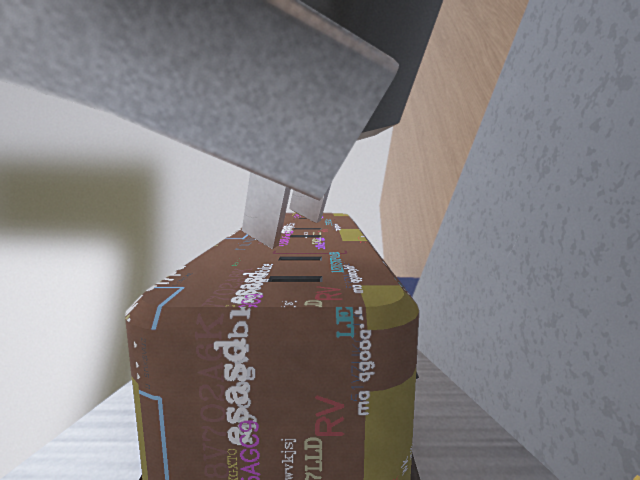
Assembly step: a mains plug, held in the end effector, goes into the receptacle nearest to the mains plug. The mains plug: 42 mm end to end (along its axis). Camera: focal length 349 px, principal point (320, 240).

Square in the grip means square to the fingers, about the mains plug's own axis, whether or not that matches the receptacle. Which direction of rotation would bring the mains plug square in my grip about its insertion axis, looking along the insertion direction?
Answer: Counterclockwise
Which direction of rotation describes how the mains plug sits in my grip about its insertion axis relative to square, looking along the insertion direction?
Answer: Clockwise
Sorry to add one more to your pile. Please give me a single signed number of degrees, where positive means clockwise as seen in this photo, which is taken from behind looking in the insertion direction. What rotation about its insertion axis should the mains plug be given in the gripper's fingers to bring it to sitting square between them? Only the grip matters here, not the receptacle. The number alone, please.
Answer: -33
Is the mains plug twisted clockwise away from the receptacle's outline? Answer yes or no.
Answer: Yes
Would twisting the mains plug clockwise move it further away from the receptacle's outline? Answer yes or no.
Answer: Yes
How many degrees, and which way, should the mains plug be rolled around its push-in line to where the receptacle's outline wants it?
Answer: 30° counterclockwise.
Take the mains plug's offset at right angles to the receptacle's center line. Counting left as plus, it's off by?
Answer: 2 mm
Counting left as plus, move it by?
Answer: -2 mm
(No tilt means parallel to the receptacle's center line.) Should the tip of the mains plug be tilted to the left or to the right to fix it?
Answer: The tip should be tilted to the right.
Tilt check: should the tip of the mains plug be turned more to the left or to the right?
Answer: right
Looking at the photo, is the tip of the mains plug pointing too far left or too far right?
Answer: It's pointing too far left.
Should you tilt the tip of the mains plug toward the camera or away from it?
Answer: toward
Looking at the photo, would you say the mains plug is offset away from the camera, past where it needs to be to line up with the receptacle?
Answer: Yes
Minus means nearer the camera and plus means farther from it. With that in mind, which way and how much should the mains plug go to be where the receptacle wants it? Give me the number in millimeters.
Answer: -4 mm
